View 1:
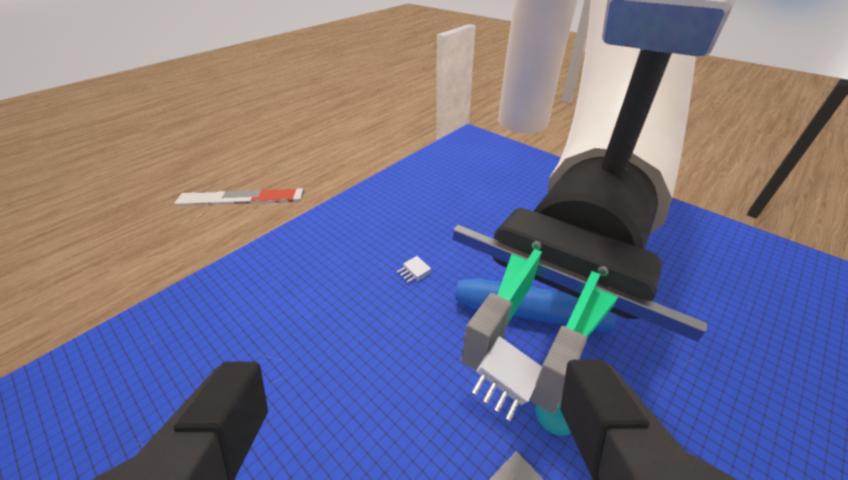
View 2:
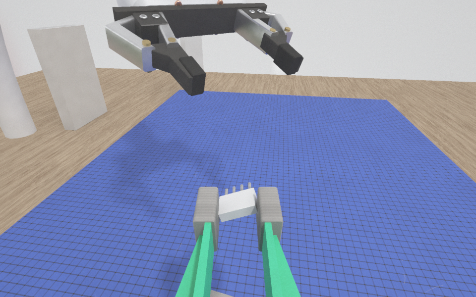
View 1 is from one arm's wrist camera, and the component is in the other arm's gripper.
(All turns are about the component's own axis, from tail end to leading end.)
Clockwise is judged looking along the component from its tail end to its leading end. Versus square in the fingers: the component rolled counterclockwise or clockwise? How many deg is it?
Counterclockwise, 18°
